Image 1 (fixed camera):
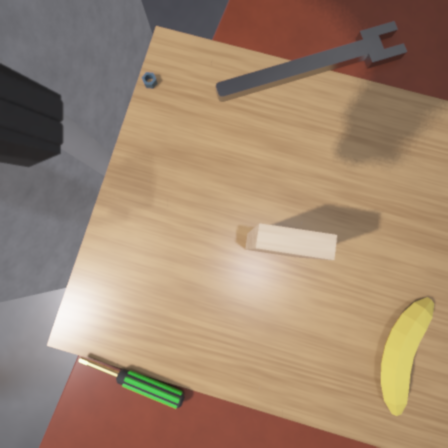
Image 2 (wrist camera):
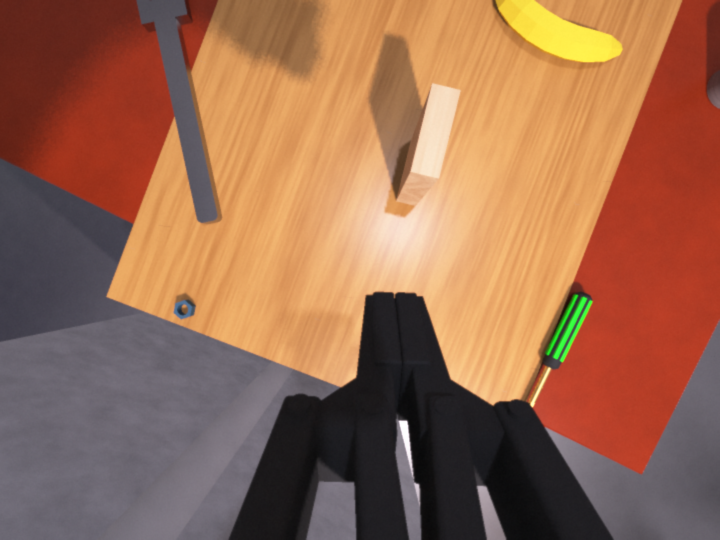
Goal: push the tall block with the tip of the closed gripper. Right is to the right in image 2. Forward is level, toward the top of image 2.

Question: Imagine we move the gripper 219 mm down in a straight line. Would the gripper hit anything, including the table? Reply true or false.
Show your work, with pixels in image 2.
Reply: Path of the gripper's tip: (392, 319) to (373, 286)
Height above the table: 232 mm to 12 mm
Nothing is in the way.
Answer: false
